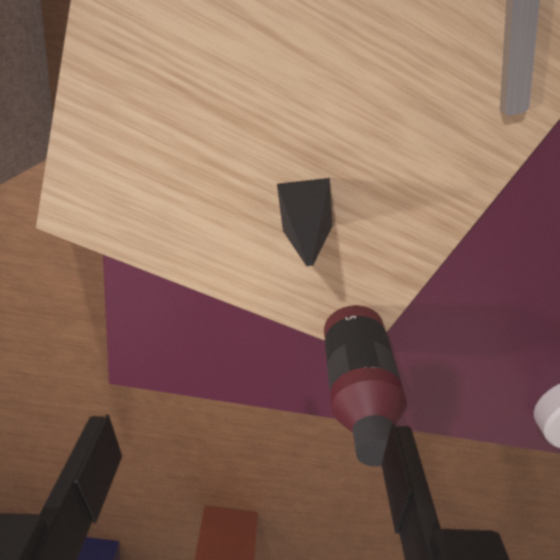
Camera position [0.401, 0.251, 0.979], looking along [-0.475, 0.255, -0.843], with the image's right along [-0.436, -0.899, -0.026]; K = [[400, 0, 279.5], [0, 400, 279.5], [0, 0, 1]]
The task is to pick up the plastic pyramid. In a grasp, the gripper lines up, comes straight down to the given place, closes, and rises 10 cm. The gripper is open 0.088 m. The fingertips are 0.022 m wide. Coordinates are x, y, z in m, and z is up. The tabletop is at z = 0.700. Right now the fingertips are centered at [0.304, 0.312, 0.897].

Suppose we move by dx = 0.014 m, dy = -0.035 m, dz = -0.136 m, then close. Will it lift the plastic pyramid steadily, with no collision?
No
